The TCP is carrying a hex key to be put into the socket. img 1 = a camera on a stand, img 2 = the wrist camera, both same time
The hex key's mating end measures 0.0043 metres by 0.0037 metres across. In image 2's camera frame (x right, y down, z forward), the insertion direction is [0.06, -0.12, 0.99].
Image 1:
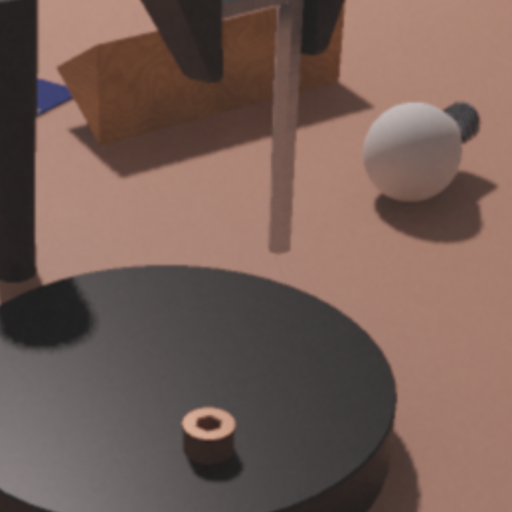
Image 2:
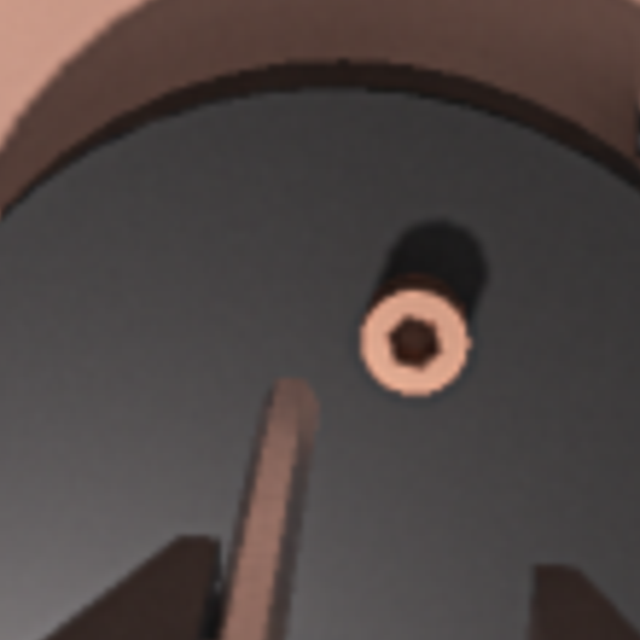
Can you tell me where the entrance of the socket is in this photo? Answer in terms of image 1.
[208, 423]
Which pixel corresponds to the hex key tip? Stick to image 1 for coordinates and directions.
[278, 249]
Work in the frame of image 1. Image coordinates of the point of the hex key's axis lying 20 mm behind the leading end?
[283, 143]
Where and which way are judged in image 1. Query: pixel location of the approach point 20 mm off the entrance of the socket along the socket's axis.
[210, 336]
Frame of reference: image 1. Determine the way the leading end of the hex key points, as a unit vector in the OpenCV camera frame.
[0.03, 0.79, 0.61]
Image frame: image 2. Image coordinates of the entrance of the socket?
[414, 342]
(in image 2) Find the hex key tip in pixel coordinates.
[291, 401]
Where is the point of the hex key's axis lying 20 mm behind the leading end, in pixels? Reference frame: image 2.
[272, 503]
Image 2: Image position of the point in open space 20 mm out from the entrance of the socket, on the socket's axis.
[413, 413]
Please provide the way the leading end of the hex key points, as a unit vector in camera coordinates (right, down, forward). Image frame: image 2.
[0.06, -0.13, 0.99]
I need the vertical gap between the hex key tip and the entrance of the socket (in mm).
38.1
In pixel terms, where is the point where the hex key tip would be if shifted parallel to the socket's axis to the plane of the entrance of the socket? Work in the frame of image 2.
[317, 269]
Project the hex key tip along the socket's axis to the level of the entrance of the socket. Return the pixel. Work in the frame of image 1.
[269, 423]
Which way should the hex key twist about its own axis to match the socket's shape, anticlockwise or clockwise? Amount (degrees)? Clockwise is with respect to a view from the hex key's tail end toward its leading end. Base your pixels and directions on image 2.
Unclear from this view: somewhere between 29 degrees clockwise and 1 degree clockwise. A closer look or another angle would help.
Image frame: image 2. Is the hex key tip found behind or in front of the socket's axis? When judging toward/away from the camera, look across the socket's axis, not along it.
in front
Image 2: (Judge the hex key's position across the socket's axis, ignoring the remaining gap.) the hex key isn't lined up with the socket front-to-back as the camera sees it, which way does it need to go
back, away from the camera
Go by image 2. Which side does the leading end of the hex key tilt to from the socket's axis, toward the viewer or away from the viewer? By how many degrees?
0 degrees
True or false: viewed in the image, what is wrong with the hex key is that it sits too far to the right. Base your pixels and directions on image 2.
False
